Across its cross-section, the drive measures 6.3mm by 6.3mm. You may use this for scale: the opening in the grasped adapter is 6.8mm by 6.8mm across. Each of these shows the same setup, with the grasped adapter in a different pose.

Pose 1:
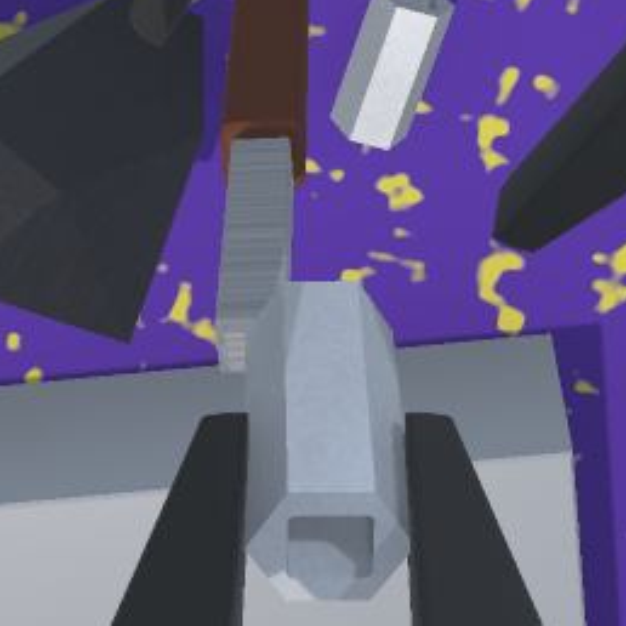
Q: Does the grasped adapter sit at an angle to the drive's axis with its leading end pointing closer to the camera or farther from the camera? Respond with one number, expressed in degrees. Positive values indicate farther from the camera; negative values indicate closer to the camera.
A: -2.2
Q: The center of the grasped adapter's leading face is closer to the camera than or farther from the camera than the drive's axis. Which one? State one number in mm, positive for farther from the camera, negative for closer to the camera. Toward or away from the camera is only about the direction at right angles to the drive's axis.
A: -3.1
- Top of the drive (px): (251, 351)

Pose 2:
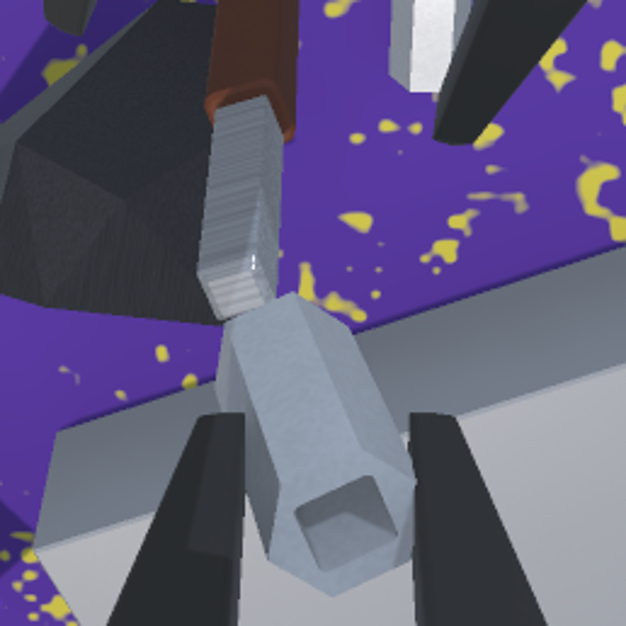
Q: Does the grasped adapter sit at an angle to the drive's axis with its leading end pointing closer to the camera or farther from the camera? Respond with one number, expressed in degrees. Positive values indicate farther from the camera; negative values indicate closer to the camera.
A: +9.0
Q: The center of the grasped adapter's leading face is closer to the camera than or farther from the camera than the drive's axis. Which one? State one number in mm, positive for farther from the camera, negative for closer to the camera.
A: -2.4
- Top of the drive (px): (236, 293)

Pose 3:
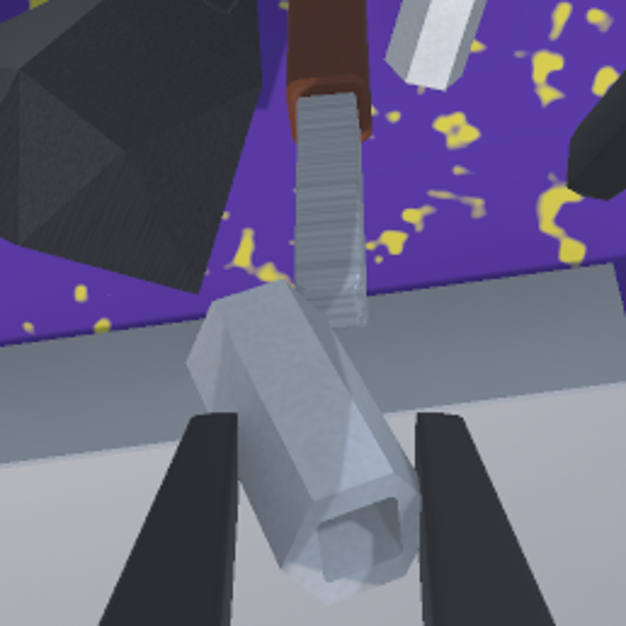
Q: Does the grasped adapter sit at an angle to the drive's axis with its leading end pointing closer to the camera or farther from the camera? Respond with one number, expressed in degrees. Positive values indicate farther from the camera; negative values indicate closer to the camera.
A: +1.0
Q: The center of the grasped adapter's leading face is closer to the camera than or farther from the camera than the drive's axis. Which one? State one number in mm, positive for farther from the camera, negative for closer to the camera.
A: -0.3
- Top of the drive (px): (331, 309)

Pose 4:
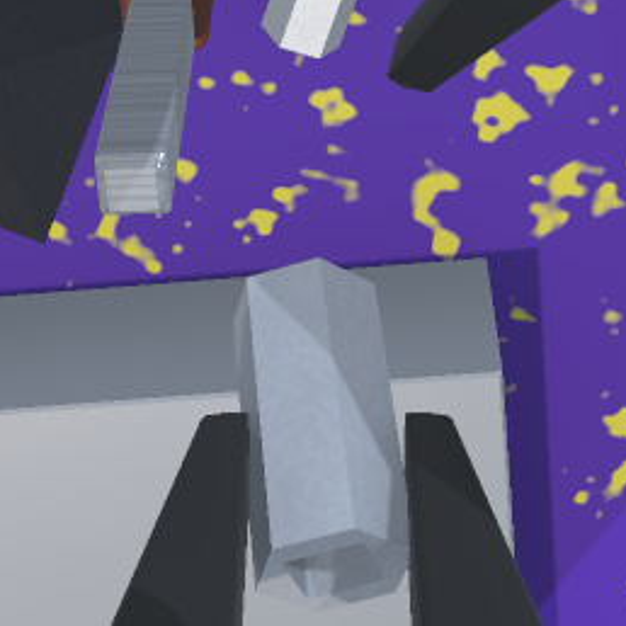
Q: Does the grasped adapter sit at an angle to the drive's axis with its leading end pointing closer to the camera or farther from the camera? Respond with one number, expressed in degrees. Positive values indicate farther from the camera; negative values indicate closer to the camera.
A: -17.2
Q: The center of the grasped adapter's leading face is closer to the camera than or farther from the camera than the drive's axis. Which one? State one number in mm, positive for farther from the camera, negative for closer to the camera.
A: +8.8
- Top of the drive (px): (131, 189)

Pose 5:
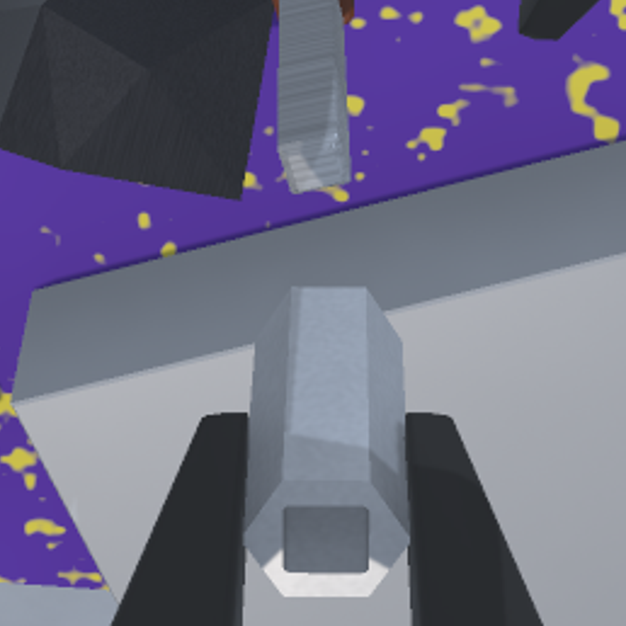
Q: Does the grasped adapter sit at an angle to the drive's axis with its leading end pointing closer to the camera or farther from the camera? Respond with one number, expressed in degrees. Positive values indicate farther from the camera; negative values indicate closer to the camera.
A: +5.6
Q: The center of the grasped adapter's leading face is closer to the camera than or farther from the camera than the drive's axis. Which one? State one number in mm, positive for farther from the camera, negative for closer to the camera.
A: +3.8
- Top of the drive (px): (314, 169)

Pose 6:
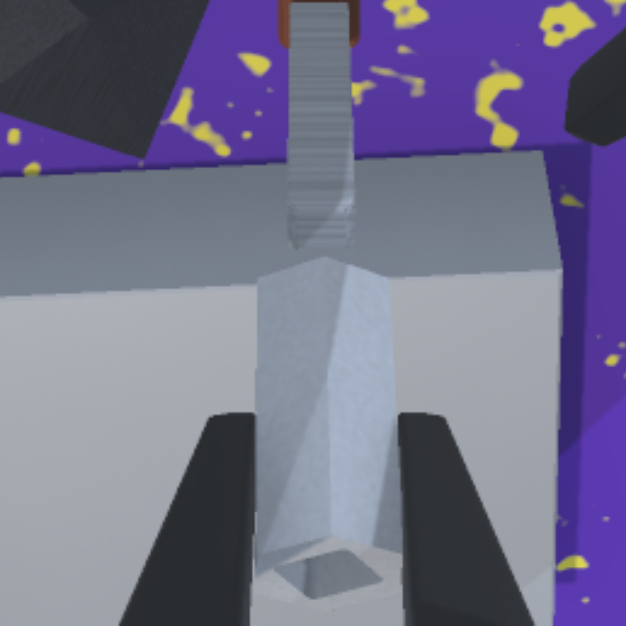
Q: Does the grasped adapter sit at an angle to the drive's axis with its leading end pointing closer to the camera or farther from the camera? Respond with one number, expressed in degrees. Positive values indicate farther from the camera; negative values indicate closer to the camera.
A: -11.2
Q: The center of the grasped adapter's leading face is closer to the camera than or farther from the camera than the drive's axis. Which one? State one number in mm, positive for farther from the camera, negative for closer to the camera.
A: +0.1
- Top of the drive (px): (321, 229)

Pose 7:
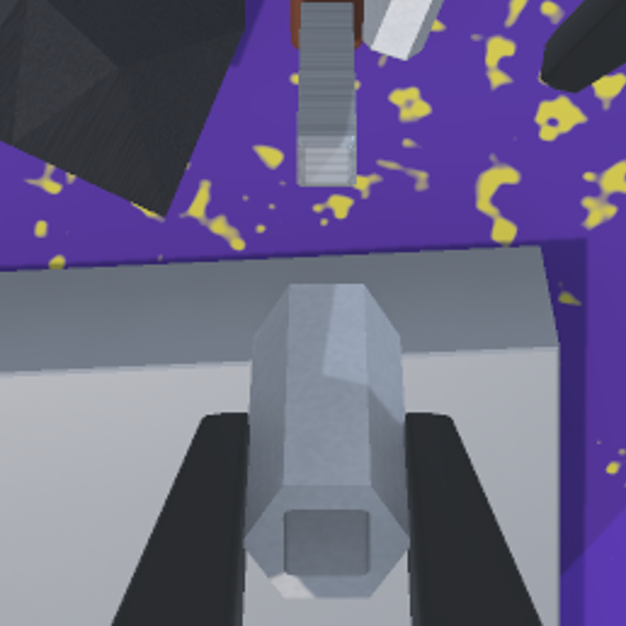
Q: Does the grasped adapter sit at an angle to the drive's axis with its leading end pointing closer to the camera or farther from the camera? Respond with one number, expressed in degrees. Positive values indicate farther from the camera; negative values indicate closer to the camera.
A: 0.0
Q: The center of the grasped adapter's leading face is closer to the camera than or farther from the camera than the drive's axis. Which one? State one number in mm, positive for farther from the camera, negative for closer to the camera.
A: 0.0
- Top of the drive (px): (326, 166)

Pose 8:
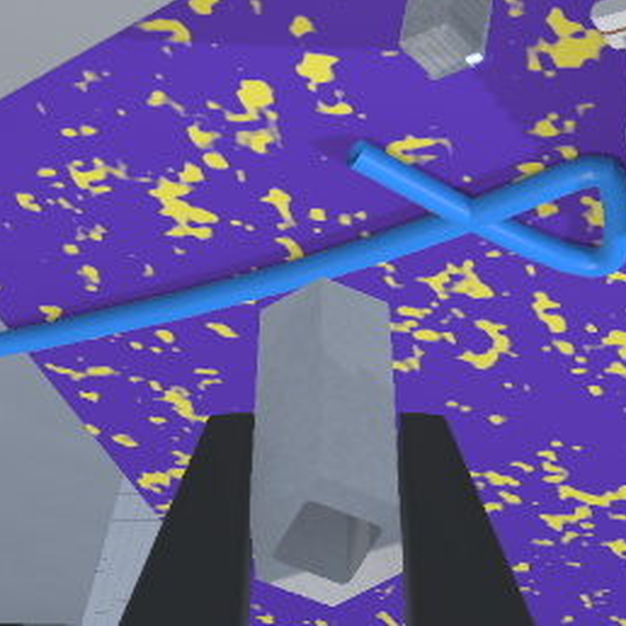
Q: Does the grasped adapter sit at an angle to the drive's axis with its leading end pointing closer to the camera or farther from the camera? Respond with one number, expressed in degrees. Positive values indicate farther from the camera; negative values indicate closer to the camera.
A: +21.6
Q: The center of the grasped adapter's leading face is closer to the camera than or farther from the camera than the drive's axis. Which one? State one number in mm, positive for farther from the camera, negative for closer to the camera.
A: +7.5
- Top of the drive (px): (439, 58)
